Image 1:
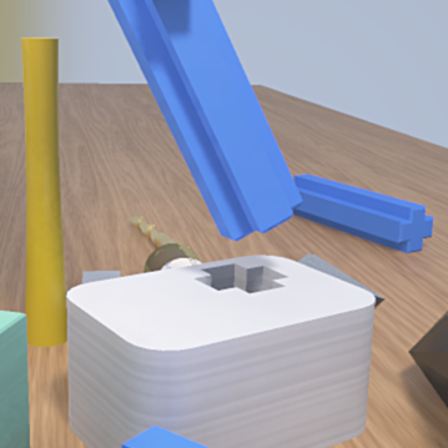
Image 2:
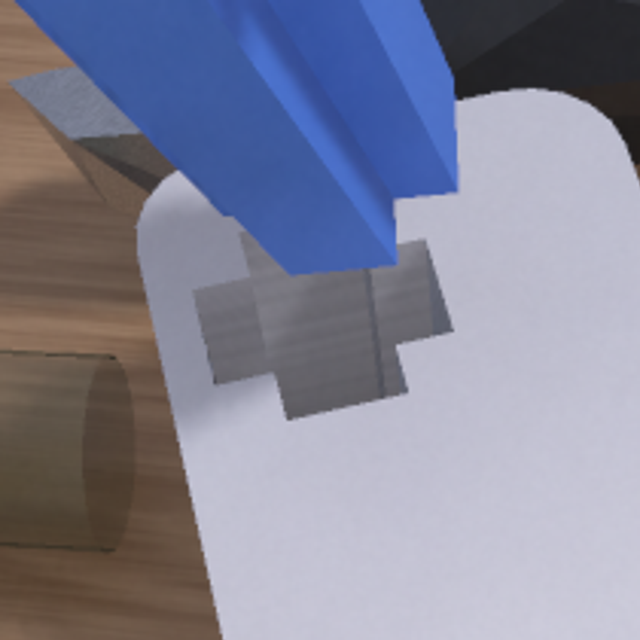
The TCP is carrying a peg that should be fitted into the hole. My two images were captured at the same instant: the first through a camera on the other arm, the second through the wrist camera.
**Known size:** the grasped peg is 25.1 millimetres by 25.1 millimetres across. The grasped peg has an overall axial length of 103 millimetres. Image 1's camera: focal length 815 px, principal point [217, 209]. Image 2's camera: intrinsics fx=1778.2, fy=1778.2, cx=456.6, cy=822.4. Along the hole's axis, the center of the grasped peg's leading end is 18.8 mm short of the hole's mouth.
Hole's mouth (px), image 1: [241, 277]
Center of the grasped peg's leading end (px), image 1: [263, 221]
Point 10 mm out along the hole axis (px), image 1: [242, 247]
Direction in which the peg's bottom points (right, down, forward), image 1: [0.42, 0.88, 0.23]
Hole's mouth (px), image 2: [321, 310]
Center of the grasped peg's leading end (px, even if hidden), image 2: [340, 152]
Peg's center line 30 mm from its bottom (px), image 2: [262, 37]
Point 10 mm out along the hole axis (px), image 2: [311, 249]
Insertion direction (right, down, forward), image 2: [0.04, 0.40, 0.92]
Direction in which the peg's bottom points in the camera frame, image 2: [0.16, -0.04, 0.99]
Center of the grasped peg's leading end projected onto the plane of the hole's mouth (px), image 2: [356, 275]
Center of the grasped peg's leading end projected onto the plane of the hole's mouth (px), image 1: [260, 280]

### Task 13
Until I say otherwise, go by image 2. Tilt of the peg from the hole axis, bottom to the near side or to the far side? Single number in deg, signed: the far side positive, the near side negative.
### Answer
24

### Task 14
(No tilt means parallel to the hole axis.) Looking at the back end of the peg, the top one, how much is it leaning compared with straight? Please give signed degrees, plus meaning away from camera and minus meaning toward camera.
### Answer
-24°

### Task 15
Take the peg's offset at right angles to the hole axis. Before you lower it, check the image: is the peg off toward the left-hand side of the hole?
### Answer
No

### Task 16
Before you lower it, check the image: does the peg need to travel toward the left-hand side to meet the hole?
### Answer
Yes

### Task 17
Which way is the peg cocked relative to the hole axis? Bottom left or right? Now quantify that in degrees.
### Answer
Right, 11°

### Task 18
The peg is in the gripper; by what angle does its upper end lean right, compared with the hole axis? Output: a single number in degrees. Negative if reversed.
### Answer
-11

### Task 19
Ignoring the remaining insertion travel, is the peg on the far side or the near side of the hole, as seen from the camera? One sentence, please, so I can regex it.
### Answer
It is on the far side.

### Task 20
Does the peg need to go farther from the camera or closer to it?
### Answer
Closer to the camera, by 4.3 mm.

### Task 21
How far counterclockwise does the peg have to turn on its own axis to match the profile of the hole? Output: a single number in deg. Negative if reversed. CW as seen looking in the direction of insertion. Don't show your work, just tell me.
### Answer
14

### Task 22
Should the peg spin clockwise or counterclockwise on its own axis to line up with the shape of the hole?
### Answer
Counterclockwise
